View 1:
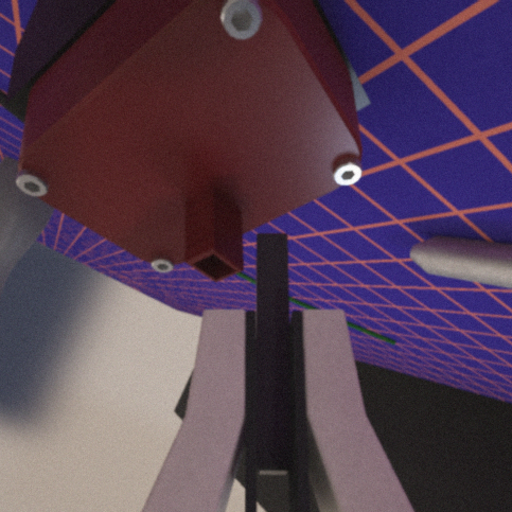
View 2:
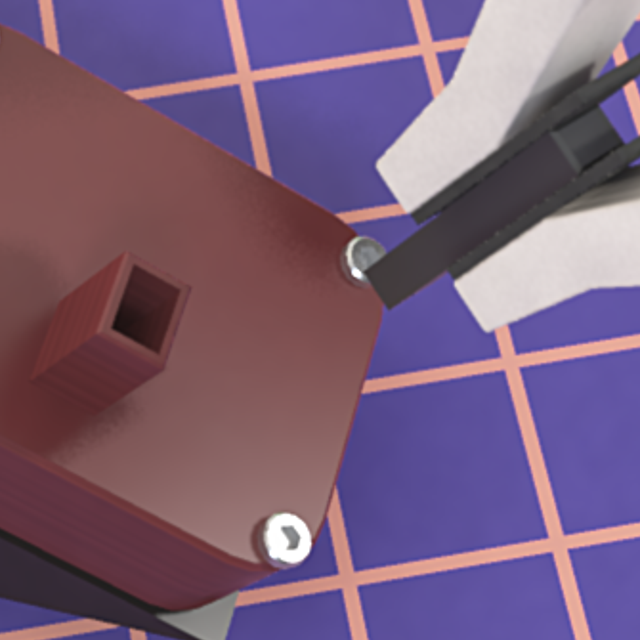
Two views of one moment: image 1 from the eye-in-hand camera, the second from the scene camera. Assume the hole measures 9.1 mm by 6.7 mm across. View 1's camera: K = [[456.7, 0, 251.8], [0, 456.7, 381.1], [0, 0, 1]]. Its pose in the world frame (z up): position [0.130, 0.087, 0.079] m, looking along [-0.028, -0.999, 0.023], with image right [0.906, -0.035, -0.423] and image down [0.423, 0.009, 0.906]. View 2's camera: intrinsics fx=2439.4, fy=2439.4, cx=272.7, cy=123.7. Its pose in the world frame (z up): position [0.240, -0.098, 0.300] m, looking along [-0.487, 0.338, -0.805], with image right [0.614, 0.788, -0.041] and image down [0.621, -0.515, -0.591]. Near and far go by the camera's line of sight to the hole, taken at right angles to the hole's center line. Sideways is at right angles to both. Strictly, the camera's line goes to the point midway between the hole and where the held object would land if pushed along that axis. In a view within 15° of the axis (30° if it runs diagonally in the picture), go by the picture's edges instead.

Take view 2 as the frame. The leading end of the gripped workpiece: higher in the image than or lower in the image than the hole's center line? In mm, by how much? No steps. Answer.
13.2 mm lower
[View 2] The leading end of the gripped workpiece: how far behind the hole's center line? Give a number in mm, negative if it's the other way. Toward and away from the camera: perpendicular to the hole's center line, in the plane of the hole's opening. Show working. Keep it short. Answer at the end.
View 2: tip at [396, 278], hole at [146, 309]
View 1: tip at [271, 244], hole at [214, 267]
Let g be the gap along the axis, d the offset away from view 2's camera, and s the offset downward in view 2
s ≈ 13.2 mm
In view 2 it looks 26.2 mm out along the axis: 0.57 g + 0.82 d - 0.03 s = 26.2
In view 1 it looks -4.3 mm out along the axis: 0.84 g - 0.55 d - 0.06 s = -4.3
Solving: g = 11.7 mm, d = 24.3 mm
So: +24.3
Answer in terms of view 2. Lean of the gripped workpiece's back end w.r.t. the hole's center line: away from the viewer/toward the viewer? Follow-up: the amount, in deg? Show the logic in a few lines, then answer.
Tip at [396, 278]
30 mm back along its center line: [530, 180]
If it were straight, that would be at [546, 185]
The difference has a component of 10.3 px toward the viewer
At about 6.67 px/mm, that's 10.3 / 6.67 = 1.5 mm
Its back end leans asin(1.5 / 30) = 3° that way, so its tip points away from the viewer
So: 3 deg toward
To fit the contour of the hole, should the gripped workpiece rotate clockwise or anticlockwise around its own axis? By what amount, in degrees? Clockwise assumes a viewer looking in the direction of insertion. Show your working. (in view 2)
Across its tip, its midline runs from [386, 262] to [407, 294]
Matched to the hole, that would run from [380, 270] to [412, 287]
So it's rolled about 35° clockwise
So: 35 deg anticlockwise
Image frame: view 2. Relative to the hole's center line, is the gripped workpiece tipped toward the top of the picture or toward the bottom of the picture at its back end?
Up
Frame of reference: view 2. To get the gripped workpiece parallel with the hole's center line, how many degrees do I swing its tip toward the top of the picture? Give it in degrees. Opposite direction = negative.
+3
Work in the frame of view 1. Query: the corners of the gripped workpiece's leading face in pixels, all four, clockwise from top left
[259, 233], [284, 233], [282, 254], [259, 254]
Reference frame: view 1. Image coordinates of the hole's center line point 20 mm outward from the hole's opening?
[216, 342]
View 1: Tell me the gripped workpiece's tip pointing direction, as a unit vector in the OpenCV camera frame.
[0.00, -0.96, 0.28]
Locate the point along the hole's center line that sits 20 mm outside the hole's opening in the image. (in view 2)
[230, 249]
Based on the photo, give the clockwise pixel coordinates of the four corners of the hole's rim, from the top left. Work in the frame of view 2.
[133, 263], [181, 289], [159, 355], [110, 328]
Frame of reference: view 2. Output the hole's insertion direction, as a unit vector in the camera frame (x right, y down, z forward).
[-0.50, 0.39, 0.77]
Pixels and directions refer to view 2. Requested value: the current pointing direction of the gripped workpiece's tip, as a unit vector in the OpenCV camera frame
[-0.44, 0.40, 0.80]
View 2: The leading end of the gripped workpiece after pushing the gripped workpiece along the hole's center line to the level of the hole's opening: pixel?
[344, 311]
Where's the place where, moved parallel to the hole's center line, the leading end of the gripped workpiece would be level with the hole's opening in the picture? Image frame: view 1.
[268, 193]
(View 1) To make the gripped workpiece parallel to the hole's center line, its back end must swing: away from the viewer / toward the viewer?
Toward
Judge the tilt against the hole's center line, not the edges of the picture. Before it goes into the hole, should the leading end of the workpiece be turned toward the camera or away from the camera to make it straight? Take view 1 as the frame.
away
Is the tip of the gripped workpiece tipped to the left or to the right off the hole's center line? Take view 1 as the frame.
Right
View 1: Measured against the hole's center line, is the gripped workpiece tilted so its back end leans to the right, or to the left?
Left
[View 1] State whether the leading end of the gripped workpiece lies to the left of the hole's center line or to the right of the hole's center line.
Right
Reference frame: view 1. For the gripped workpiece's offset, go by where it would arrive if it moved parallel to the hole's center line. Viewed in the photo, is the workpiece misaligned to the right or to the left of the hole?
Right
